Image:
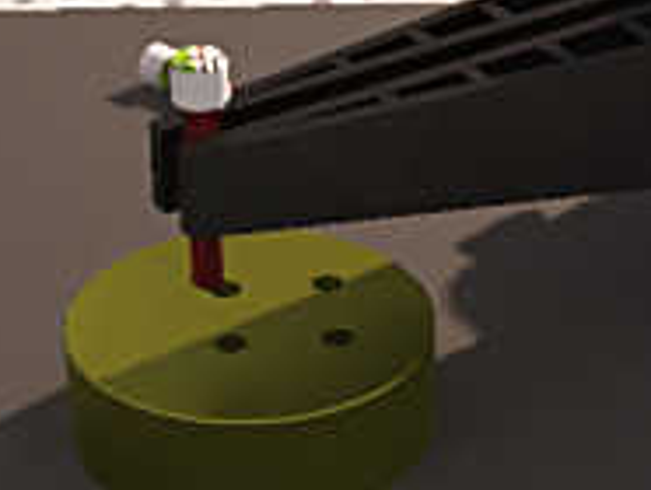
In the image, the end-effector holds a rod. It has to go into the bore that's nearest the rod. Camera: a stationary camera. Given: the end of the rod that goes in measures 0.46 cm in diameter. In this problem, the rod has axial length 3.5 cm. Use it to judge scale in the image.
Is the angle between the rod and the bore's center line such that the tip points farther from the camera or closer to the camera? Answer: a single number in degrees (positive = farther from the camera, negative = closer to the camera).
2

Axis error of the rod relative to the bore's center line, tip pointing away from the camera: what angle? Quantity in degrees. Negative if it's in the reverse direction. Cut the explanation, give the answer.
2

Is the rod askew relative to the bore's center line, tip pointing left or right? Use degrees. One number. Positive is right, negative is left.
0
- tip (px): (207, 284)
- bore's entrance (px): (230, 343)
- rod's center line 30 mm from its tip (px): (199, 93)
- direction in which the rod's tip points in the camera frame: [-0.04, 0.85, 0.52]
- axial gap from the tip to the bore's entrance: 9.1 mm
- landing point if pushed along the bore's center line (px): (209, 340)
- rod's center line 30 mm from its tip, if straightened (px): (200, 90)
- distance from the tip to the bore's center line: 3.1 mm
